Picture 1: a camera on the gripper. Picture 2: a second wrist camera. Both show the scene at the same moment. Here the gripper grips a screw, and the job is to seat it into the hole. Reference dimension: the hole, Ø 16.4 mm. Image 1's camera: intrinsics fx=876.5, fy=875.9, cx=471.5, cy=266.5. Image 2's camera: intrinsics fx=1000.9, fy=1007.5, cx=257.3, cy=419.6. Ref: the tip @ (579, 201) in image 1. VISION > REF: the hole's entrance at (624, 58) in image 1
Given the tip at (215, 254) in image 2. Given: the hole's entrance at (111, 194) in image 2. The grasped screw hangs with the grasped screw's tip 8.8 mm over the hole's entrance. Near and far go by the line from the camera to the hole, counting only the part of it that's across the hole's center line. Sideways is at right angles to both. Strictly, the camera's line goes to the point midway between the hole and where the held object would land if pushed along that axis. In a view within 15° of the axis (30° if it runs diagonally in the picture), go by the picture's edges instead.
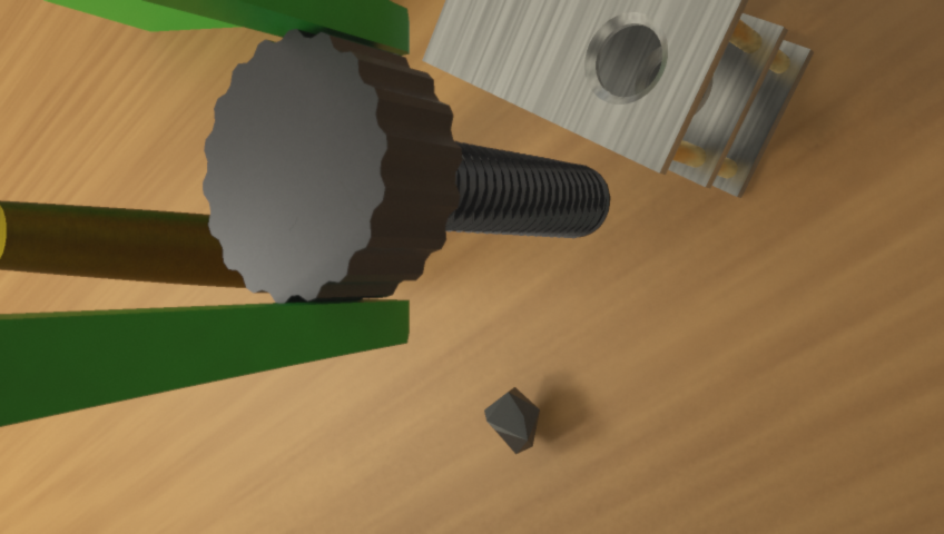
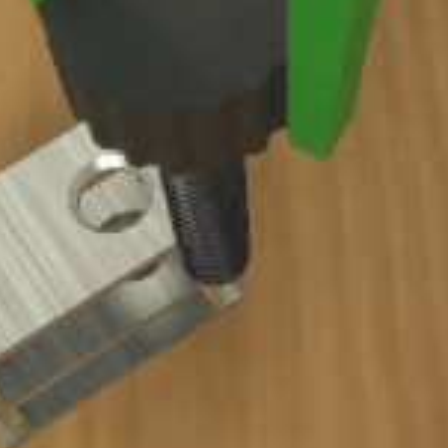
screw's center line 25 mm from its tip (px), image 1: (513, 194)
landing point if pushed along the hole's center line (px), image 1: (599, 205)
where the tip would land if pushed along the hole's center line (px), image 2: (219, 272)
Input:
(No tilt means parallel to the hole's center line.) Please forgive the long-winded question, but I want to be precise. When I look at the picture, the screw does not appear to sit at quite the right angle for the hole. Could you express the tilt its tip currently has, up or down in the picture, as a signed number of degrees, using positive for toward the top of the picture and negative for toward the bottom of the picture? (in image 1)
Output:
+2°
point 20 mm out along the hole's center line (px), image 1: (579, 35)
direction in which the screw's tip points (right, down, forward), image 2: [0.02, 0.28, 0.96]
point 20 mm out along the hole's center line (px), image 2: (92, 145)
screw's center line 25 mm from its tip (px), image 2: (206, 196)
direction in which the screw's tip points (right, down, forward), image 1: [0.60, 0.00, 0.80]
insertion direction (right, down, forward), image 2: [0.06, 0.31, 0.95]
